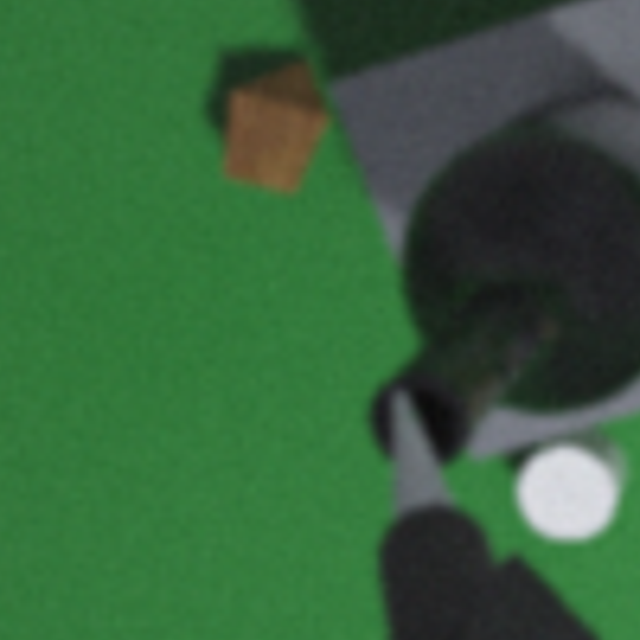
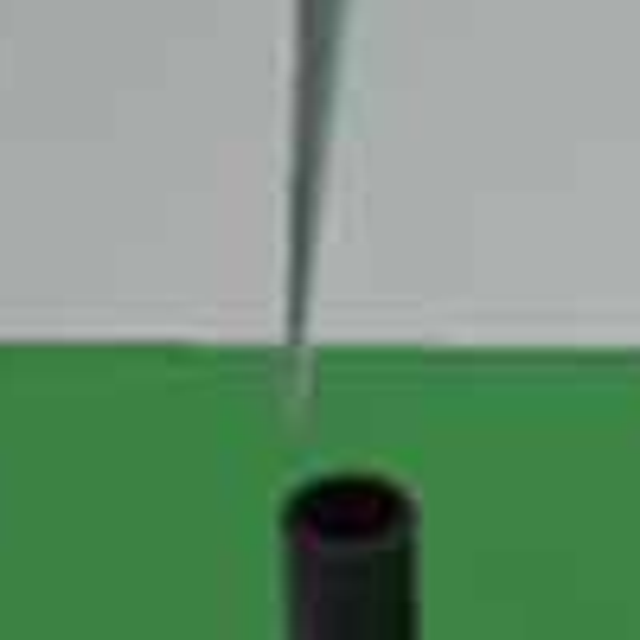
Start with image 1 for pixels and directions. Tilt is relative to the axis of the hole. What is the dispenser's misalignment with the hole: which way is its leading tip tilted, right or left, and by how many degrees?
Left, 16.1 degrees
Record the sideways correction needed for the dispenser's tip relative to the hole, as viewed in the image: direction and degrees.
Right, 16.1°
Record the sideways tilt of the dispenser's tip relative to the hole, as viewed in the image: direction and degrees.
Left, 16.1°
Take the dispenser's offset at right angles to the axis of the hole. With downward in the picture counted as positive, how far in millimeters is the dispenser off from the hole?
-4.6 mm
